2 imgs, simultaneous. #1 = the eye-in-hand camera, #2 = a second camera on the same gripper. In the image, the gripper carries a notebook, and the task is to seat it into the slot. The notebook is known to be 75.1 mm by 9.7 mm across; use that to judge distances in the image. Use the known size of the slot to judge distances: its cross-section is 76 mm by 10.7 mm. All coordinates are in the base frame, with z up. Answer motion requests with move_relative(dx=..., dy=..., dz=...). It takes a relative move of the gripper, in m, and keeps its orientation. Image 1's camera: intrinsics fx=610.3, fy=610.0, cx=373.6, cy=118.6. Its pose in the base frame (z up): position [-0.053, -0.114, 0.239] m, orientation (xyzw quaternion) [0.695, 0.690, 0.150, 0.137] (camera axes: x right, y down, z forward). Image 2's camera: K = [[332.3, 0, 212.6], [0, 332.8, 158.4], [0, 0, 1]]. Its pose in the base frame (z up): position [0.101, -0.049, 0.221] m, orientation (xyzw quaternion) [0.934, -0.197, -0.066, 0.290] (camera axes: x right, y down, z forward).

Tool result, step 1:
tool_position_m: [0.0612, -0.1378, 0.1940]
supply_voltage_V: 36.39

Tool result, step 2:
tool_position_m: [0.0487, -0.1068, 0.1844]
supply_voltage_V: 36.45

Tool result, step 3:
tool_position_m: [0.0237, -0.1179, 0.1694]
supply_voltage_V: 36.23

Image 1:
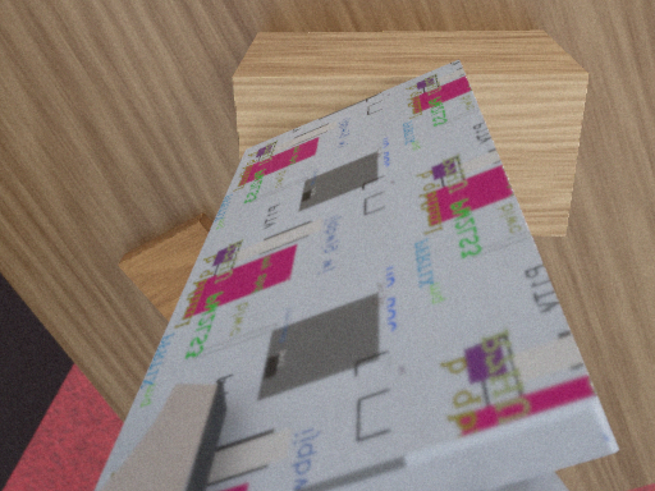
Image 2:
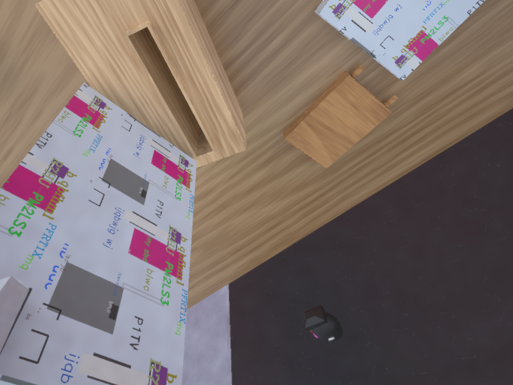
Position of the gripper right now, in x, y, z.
[0.0237, -0.1179, 0.1694]
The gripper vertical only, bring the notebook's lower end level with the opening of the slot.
move_relative(dx=0.0000, dy=0.0000, dz=-0.0010)
